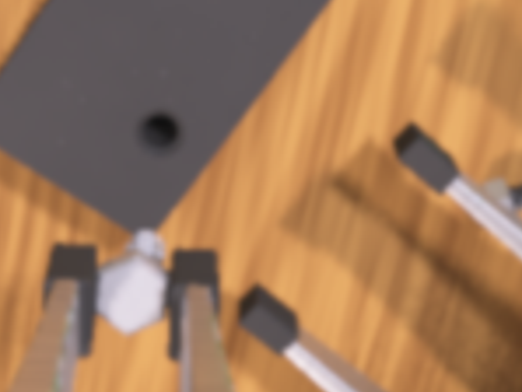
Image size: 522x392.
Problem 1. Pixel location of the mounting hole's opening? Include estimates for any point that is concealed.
(160, 133)
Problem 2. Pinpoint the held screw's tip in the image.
(145, 249)
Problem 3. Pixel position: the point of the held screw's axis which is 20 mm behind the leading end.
(138, 274)
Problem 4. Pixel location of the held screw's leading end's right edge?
(165, 251)
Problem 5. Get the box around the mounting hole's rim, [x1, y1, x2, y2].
[142, 116, 178, 150]
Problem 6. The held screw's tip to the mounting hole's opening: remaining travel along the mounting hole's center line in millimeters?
Hard to tell at this size: roughly 59 to 90 mm. A closer look would settle it.
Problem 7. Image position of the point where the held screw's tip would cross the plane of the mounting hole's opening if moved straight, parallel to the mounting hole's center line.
(152, 141)
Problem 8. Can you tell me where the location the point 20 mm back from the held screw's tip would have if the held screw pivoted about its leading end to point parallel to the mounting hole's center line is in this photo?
(143, 294)
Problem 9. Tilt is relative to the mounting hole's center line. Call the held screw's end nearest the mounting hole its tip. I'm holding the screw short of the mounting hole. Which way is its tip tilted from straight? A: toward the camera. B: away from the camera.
B
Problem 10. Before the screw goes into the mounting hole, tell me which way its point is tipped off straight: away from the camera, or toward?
Away
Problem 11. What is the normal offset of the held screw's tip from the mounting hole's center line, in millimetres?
3.1 mm
